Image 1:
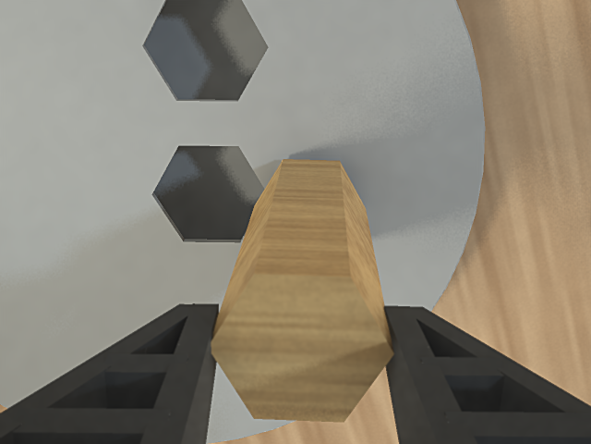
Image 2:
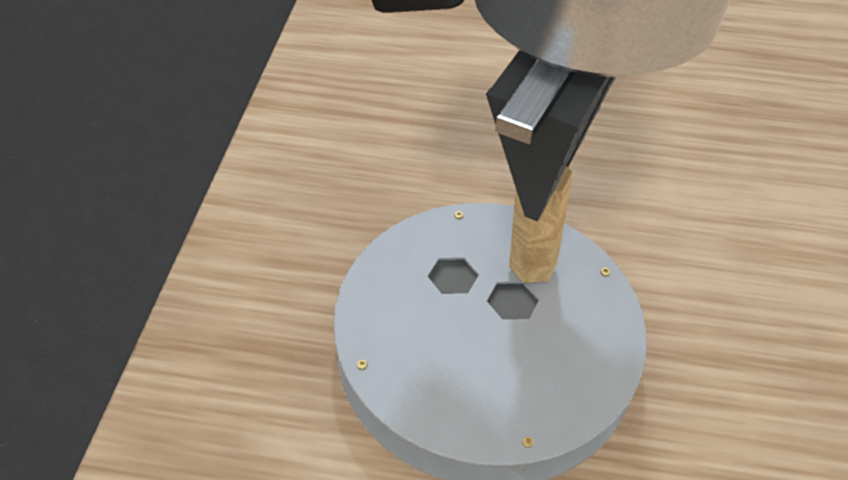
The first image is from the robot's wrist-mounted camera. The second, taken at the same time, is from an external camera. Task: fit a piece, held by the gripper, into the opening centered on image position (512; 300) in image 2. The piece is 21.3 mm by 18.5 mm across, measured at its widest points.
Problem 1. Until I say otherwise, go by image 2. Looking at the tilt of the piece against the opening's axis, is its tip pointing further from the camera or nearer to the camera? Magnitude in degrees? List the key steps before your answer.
If it were straight, the piece would be seen about 39° from end-on
It's seen about 38° from end-on
Its tail end leans 39 - 38 = 1° nearer to the camera, so its tip points further from the camera
=> further, 1°
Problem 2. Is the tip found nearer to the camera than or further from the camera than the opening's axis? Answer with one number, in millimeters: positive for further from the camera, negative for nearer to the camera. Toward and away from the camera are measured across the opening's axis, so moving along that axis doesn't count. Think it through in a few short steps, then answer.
Image 2: tip at (533, 265), opening at (512, 300)
Image 1: tip at (310, 206), opening at (210, 195)
Let g be the gap along the axis, d the offset away from image 2's camera, and s the offset to the right in image 2
s ≈ 5.5 mm
In image 2 it looks 16.8 mm out along the axis: 0.59 g + 0.81 d - 0.01 s = 16.8
In image 1 it looks -4.7 mm out along the axis: 0.34 g - 0.53 d + 0.78 s = -4.7
Solving: g = 2.8 mm, d = 18.8 mm
=> 18.8
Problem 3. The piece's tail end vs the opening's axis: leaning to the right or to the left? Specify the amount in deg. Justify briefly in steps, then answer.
Tip at (533, 265)
20 mm back along its center line: (536, 236)
If it were straight, that would be at (539, 235)
The difference has a component of 2.6 px to the left
At about 2.41 px/mm, that's 2.6 / 2.41 = 1.1 mm
Its tail end leans asin(1.1 / 20) = 3° that way, so its tip points to the right
=> left, 3°
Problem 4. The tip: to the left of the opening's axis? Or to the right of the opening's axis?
right
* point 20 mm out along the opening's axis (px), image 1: (196, 232)
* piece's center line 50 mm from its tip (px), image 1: (302, 322)
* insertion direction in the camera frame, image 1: [0.01, -0.35, 0.94]
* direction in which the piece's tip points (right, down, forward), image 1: [0.04, -0.31, 0.95]
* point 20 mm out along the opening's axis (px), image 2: (518, 271)
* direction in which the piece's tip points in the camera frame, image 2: [0.04, 0.62, 0.78]
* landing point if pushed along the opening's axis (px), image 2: (532, 269)
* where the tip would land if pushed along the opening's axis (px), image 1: (309, 201)
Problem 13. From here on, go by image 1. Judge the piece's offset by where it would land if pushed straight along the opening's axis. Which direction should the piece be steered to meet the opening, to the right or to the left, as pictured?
It should be steered to the left.
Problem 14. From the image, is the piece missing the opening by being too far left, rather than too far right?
No
